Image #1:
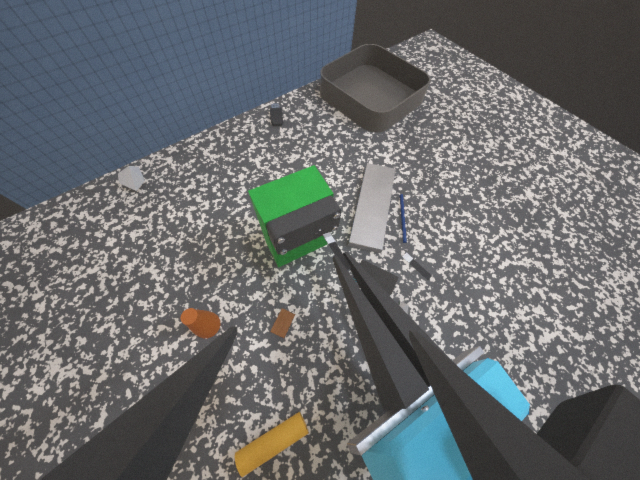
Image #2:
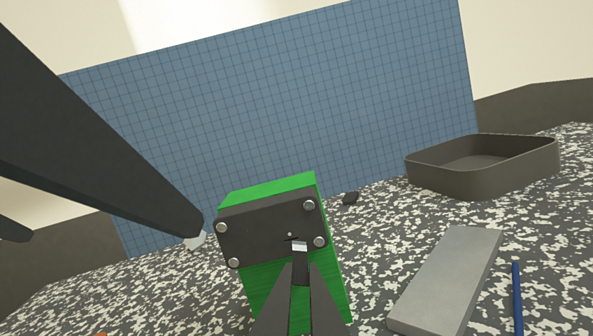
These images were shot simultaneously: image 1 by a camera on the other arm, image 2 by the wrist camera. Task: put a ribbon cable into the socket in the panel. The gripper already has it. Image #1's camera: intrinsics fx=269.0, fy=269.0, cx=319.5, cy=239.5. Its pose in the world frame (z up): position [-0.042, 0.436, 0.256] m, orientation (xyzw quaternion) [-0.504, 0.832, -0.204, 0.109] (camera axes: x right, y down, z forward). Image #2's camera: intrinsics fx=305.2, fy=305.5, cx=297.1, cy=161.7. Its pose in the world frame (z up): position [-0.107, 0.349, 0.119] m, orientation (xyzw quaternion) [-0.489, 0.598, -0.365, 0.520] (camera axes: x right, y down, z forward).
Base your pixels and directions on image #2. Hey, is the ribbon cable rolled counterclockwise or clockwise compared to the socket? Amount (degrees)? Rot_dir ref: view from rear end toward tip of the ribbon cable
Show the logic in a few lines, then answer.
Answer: Across its tip, its midline runs from (292, 241) to (306, 242)
Matched to the socket, that would run from (292, 243) to (305, 240)
So it's rolled about 22° clockwise
=> 22° clockwise
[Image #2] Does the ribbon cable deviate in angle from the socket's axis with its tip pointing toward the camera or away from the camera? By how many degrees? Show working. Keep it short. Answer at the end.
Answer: If it were straight, the ribbon cable would be seen about 26° from end-on
It's seen about 30° from end-on
Its rear end leans 30 - 26 = 4° away from the camera, so its tip points toward the camera
=> 4° toward
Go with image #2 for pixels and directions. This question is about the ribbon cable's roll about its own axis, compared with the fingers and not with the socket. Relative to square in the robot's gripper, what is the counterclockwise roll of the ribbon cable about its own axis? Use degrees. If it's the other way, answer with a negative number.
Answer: -6
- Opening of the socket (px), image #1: (319, 232)
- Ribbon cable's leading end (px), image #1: (326, 233)
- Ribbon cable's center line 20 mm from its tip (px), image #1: (337, 251)
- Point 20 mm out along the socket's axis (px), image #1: (330, 250)
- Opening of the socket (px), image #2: (291, 239)
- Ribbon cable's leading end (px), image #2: (299, 241)
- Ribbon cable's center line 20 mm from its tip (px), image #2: (300, 261)
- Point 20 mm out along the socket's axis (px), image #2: (289, 257)
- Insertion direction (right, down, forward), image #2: [0.02, -0.20, 0.98]
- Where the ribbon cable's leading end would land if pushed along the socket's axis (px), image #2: (299, 238)
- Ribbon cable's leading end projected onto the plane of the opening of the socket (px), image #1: (324, 230)
